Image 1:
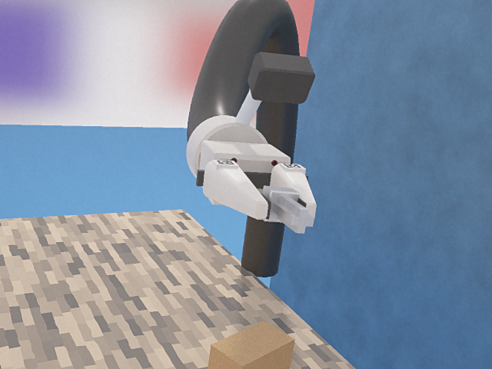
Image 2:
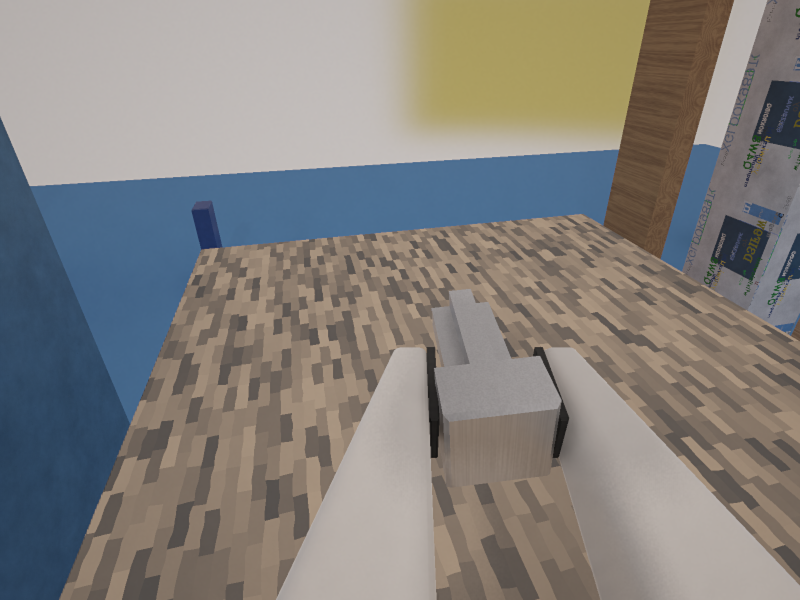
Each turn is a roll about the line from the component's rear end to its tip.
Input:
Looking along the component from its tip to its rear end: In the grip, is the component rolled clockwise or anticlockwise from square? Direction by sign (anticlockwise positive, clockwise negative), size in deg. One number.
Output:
-4

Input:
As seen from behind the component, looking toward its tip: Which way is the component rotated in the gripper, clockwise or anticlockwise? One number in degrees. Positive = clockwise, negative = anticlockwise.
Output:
-4
